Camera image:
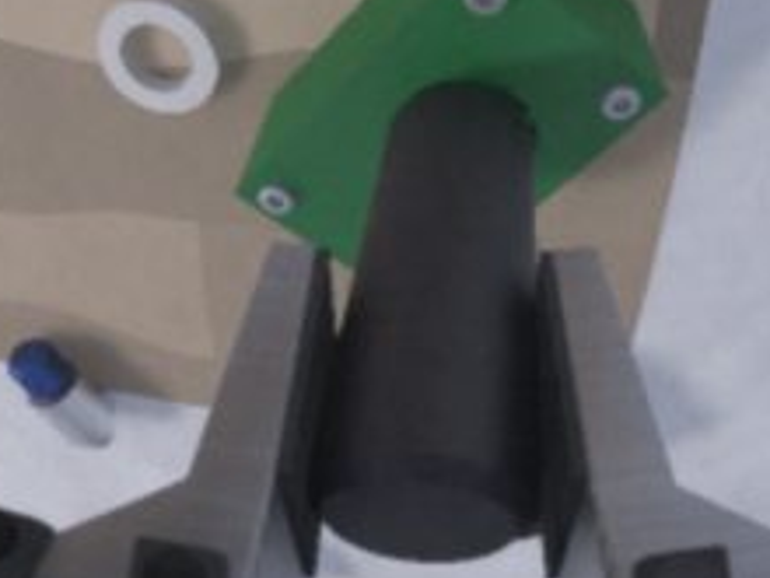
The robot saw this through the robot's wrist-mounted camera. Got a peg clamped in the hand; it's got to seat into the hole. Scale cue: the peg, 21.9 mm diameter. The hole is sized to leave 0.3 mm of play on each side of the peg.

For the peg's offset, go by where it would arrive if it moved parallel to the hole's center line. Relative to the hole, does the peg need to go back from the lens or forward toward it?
Back from the lens, 1.6 mm.
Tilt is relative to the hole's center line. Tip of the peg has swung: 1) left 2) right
2
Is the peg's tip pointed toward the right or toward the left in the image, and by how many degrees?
Toward the right, 2.0°
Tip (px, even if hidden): [460, 138]
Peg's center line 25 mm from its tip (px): [448, 252]
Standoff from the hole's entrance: 1.9 mm
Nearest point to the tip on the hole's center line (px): [464, 147]
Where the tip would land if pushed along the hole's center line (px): [460, 131]
